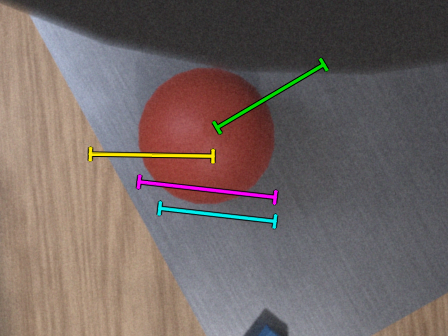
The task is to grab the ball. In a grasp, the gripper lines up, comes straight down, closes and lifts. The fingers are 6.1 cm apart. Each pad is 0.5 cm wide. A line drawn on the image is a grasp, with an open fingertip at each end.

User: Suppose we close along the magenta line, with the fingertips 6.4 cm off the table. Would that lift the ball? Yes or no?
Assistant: No
